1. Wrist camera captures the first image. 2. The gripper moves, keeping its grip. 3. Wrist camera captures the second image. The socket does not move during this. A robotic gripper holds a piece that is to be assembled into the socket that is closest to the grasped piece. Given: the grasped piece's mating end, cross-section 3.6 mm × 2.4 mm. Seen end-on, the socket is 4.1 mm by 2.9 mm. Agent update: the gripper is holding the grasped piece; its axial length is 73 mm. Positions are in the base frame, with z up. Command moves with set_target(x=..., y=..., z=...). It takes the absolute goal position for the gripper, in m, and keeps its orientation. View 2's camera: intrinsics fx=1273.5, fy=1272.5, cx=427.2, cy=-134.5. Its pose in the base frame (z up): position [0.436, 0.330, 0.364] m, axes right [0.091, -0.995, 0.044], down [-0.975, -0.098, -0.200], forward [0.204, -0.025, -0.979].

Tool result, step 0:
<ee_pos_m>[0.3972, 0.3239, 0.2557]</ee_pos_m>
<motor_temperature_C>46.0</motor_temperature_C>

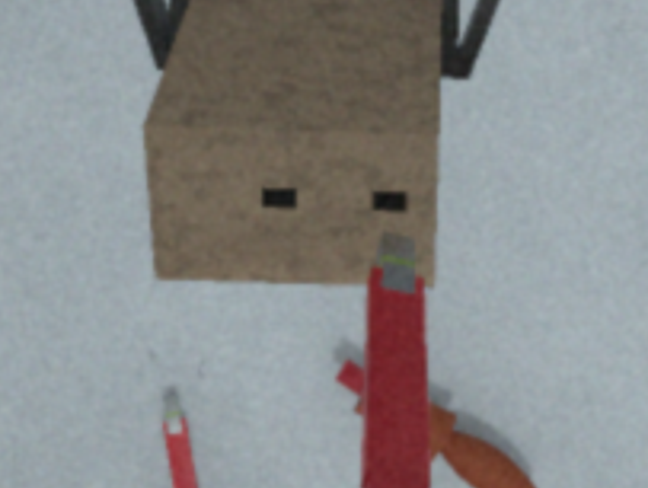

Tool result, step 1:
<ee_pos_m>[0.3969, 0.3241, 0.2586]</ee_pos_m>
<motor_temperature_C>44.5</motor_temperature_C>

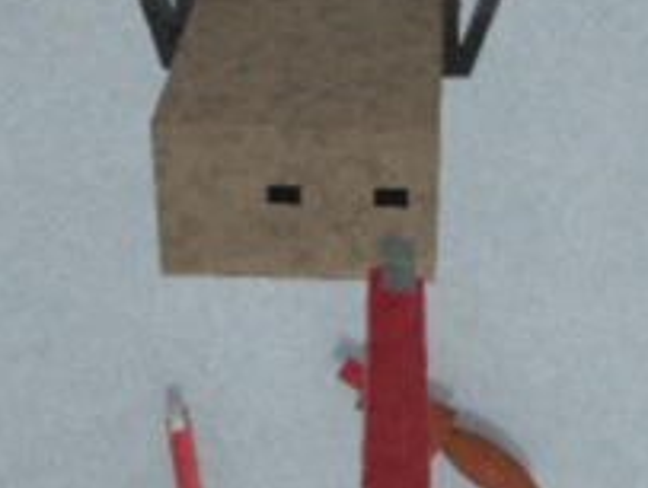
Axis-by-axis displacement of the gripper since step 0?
[-0.0003, 0.0002, 0.0029]

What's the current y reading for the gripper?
0.3241

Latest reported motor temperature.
44.5 C
